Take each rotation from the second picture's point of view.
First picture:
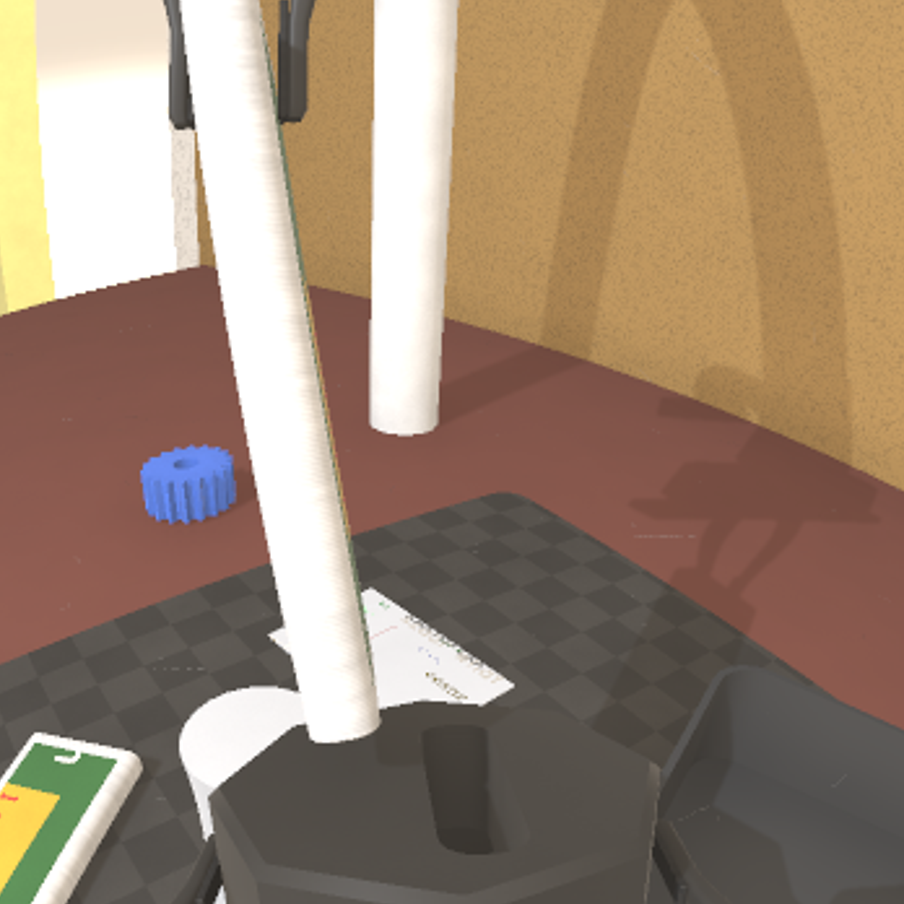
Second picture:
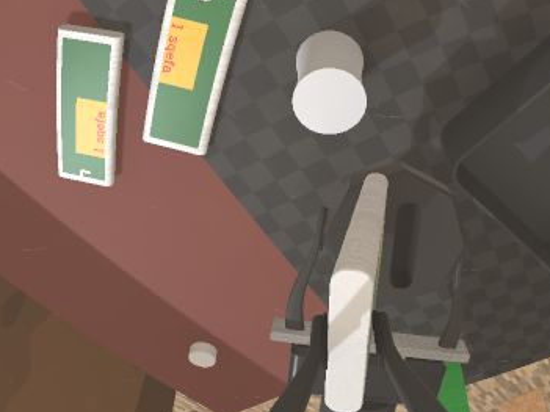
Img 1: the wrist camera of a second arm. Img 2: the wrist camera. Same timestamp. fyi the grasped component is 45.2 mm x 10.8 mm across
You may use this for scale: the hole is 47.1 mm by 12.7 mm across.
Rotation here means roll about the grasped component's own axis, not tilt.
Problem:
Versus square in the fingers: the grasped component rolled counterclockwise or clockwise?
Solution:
Clockwise
